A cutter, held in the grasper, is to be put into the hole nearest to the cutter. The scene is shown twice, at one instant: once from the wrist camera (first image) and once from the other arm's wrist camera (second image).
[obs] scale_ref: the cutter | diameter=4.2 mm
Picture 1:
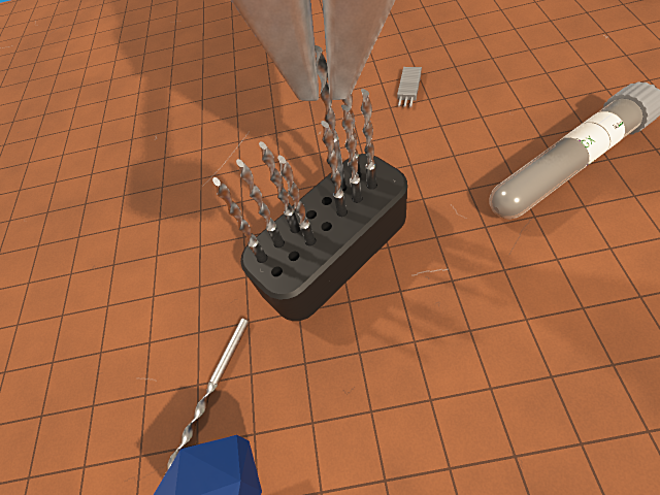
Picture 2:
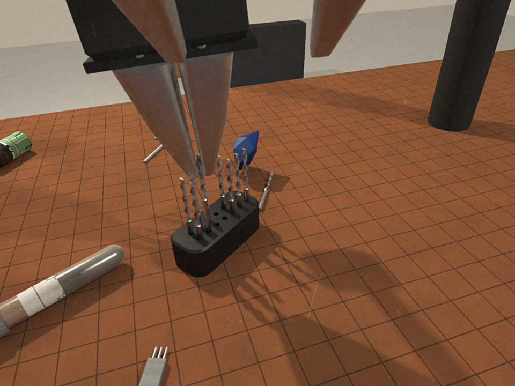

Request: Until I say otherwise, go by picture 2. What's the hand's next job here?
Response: It's lined up and straight, so slide it straight in.

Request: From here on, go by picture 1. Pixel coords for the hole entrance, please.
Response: [341, 187]

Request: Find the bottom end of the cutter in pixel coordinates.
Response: [341, 186]

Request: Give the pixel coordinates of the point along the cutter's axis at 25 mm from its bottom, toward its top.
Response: [334, 147]

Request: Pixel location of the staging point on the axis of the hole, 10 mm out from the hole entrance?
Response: [339, 173]

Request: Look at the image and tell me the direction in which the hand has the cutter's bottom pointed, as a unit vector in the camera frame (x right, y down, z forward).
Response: [0.13, 0.50, 0.86]

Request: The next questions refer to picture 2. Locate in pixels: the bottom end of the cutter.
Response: [208, 229]

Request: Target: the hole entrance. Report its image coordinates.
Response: [208, 231]

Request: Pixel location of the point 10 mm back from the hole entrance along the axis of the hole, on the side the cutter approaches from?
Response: [207, 221]

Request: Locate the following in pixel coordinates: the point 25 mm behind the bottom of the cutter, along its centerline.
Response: [205, 204]

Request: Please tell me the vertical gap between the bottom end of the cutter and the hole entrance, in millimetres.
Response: 1.2

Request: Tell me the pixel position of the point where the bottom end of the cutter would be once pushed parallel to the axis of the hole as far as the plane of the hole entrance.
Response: [208, 231]

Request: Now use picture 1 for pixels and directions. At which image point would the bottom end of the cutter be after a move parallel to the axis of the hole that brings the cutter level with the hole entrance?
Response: [341, 188]
